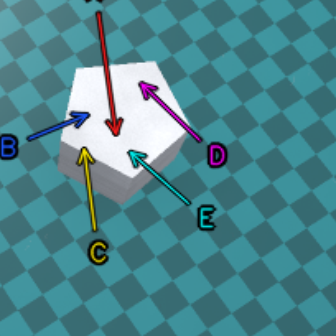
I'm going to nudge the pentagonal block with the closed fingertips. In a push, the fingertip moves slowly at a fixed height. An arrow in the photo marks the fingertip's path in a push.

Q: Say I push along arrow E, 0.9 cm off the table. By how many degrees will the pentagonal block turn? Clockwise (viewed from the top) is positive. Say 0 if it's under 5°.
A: 0
